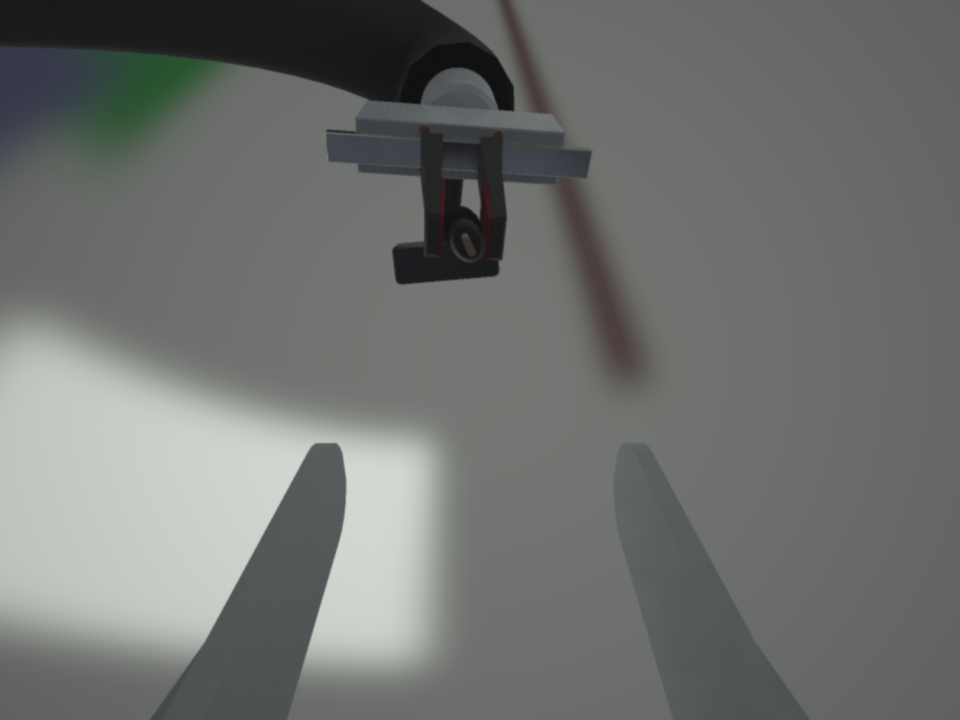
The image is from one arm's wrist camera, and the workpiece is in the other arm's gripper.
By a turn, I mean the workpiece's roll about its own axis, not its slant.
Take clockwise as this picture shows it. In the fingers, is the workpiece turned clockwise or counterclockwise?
counterclockwise
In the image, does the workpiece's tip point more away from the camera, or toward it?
toward
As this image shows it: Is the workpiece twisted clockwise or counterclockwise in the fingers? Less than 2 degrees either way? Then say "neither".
counterclockwise
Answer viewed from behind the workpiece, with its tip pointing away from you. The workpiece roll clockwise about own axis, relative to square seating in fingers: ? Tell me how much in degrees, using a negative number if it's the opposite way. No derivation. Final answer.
28
